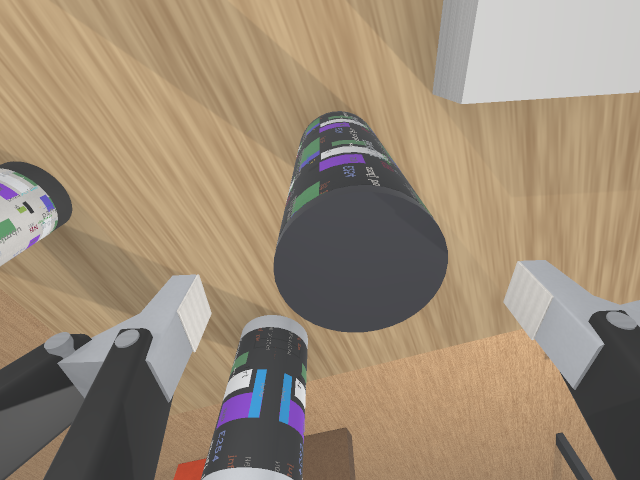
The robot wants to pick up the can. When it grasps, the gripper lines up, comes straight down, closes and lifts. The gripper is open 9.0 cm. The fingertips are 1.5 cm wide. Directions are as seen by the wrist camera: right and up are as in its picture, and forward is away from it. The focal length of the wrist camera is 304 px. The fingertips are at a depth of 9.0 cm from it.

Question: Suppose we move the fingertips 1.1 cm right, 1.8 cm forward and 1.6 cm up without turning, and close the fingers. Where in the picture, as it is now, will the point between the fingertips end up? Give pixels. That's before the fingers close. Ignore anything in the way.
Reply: [381, 235]

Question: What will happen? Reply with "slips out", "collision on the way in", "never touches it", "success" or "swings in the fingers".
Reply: success
